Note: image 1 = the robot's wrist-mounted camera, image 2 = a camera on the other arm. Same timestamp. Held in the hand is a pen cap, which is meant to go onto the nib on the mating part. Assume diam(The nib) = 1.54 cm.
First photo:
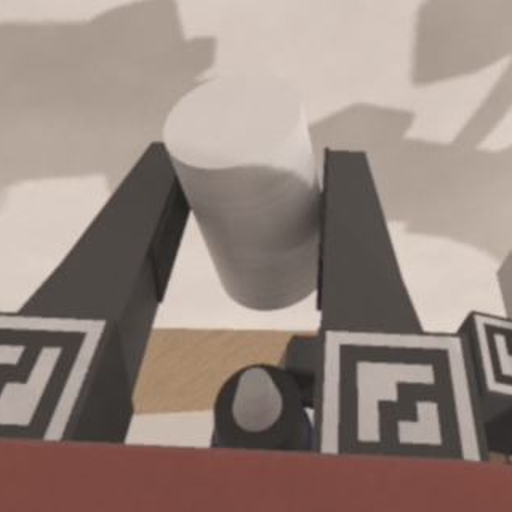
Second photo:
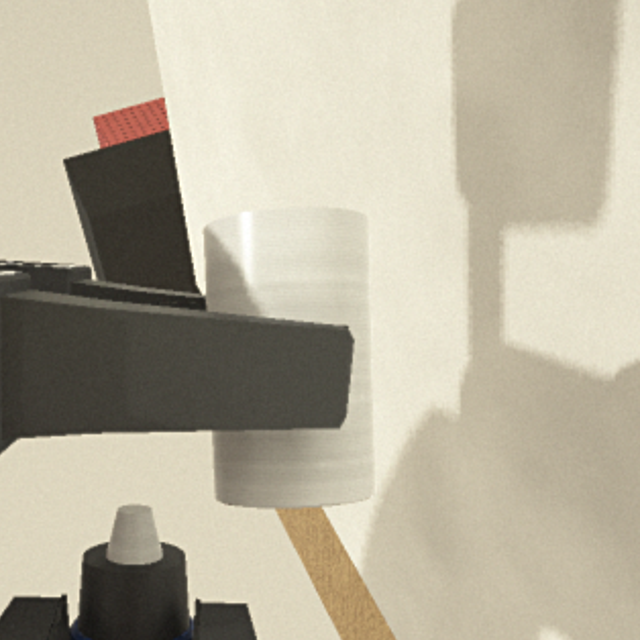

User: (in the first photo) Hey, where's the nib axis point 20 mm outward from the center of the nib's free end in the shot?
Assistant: [242, 299]
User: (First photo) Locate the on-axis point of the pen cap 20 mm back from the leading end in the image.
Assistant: [253, 182]
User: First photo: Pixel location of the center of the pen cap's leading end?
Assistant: [275, 257]
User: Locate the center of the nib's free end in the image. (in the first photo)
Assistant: [254, 382]
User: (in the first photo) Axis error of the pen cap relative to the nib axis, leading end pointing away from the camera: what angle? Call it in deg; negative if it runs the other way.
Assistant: 3
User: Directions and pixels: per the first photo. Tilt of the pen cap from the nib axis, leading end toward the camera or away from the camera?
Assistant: Away
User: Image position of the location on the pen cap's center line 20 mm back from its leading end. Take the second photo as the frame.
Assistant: [289, 342]
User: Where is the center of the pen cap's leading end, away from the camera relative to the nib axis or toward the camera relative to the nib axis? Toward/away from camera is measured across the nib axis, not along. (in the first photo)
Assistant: Away
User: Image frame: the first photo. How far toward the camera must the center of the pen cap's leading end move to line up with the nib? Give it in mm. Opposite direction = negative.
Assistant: 20.3
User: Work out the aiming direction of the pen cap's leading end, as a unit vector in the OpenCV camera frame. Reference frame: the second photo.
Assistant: [0.04, 0.99, 0.09]
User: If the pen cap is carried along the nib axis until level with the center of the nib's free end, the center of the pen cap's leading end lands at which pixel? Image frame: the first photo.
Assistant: [276, 267]
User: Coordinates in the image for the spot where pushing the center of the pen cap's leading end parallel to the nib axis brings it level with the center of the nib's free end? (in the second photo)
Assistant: [293, 516]
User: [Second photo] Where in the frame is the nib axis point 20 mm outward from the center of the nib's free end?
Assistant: [135, 358]
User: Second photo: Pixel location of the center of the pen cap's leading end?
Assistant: [294, 496]
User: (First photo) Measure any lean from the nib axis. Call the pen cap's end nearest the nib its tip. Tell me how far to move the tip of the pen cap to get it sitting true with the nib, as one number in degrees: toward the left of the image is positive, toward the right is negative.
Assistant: 8°
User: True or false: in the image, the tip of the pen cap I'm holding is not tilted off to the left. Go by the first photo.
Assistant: True
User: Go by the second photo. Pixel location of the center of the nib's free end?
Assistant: [134, 509]
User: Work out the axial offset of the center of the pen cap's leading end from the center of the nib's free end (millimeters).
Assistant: 2.7
